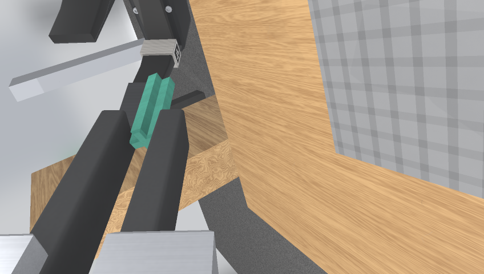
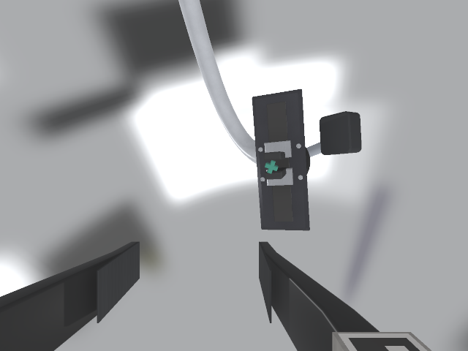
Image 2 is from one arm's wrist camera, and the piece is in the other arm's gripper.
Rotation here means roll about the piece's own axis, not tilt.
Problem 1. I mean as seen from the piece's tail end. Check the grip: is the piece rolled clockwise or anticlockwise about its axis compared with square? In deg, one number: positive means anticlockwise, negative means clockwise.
22.8
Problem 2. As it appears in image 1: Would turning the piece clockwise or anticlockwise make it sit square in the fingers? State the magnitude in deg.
22.8° clockwise
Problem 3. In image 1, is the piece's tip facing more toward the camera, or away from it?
Away
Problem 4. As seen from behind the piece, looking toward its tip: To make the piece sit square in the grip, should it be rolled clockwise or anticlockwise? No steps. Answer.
Clockwise
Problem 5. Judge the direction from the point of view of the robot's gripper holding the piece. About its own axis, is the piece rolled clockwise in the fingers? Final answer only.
No
